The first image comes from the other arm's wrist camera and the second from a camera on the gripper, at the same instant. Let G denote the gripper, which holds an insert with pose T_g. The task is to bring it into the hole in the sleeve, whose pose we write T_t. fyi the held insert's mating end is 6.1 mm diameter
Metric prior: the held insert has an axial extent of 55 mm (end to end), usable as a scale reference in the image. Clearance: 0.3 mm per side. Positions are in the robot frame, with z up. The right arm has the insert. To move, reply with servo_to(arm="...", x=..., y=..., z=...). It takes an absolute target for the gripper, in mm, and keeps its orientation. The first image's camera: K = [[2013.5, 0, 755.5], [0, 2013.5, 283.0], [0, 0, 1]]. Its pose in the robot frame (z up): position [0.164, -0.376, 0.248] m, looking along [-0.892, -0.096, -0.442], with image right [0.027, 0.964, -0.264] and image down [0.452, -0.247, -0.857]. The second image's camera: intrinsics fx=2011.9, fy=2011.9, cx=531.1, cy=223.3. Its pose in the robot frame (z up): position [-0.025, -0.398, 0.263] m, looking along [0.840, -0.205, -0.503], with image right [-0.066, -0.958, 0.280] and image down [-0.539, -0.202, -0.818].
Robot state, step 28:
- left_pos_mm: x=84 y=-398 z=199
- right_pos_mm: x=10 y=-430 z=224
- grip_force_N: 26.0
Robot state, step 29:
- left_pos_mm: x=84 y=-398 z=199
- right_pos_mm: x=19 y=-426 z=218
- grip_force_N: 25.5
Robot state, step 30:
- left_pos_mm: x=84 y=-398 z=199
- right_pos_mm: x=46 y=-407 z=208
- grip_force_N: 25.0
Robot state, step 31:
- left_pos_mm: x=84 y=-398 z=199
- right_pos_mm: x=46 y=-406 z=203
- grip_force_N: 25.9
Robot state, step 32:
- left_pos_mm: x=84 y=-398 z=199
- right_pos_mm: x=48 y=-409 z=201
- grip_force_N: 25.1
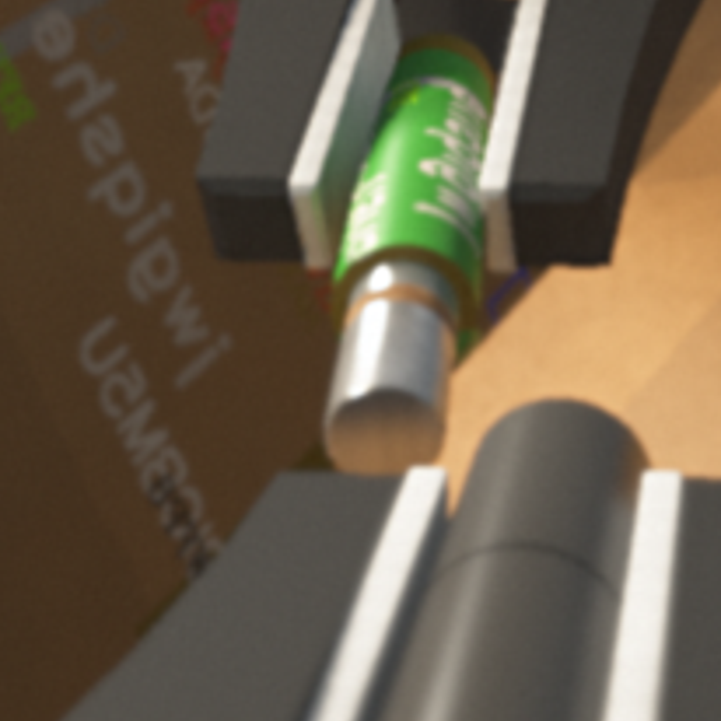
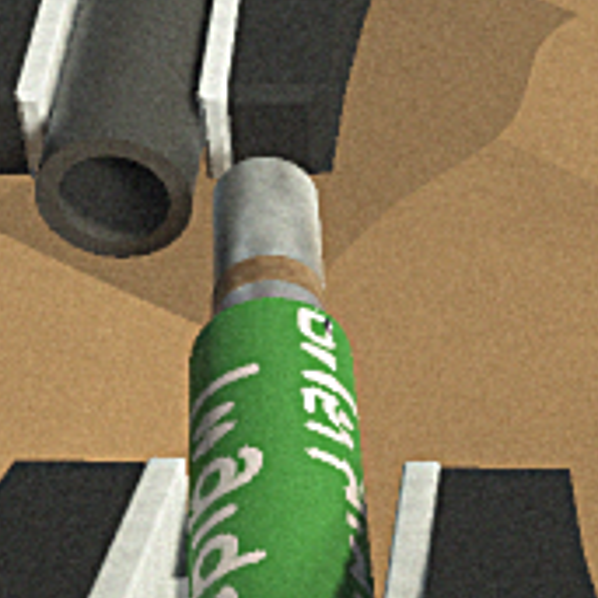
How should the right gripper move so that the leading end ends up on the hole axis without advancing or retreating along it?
servo_to(arm="right", x=49, y=-401, z=197)
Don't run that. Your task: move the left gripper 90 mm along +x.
servo_to(arm="left", x=174, y=-398, z=199)
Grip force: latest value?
25.1 N
